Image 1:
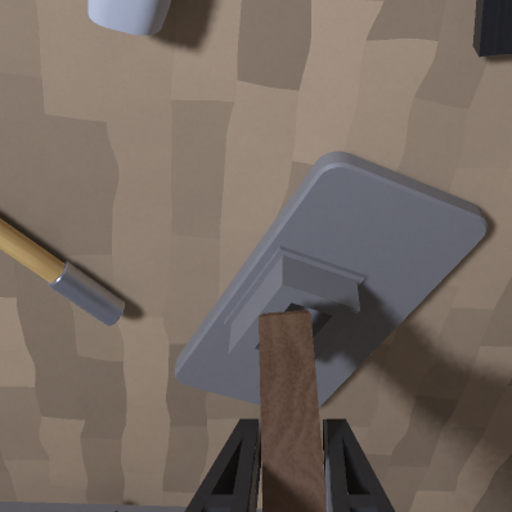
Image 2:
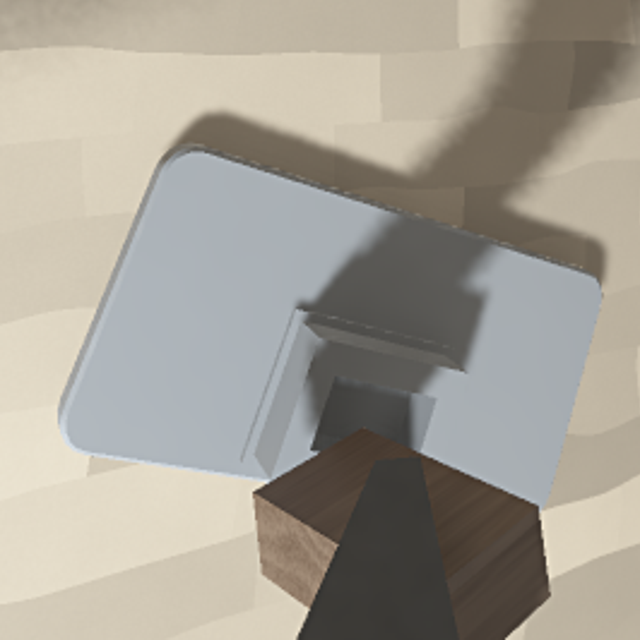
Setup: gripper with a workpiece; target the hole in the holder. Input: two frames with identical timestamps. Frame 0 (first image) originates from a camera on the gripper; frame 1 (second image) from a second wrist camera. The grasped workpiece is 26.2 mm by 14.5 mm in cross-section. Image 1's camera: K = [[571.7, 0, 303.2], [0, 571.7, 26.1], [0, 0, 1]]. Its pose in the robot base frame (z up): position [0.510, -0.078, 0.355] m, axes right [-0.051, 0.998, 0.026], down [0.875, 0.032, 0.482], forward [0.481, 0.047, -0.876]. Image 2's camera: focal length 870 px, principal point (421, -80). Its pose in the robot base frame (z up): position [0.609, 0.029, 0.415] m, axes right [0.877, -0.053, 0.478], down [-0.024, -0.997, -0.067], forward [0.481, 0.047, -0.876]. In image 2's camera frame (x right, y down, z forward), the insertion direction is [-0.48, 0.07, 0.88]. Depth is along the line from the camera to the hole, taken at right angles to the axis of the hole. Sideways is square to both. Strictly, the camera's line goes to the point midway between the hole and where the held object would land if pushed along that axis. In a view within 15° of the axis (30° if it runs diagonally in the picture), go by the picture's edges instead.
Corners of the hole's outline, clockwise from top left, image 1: (291, 302), (332, 315), (293, 360), (254, 348)
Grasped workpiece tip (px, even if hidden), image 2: (311, 494)
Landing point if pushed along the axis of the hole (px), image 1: (285, 294)
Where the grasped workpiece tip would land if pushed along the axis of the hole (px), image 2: (292, 467)
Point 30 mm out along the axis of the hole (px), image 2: (446, 494)
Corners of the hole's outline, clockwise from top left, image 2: (335, 375), (437, 398), (415, 469), (309, 450)
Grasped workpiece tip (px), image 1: (284, 326)
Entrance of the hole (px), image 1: (292, 332)
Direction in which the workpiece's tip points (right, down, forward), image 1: [-0.08, -0.69, 0.72]
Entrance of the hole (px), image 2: (375, 423)
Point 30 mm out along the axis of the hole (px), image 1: (293, 434)
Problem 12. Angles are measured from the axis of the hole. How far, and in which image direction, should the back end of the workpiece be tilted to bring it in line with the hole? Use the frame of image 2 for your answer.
14.4° to the left
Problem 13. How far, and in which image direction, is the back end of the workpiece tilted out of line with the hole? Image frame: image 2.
14.4° to the right
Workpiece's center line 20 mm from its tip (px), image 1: (288, 406)
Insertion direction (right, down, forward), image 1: [-0.03, -0.48, 0.88]
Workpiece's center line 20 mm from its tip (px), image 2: (378, 532)
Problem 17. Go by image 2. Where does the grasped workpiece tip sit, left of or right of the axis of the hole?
Left
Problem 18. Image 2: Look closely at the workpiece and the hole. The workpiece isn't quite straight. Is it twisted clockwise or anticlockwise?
anticlockwise
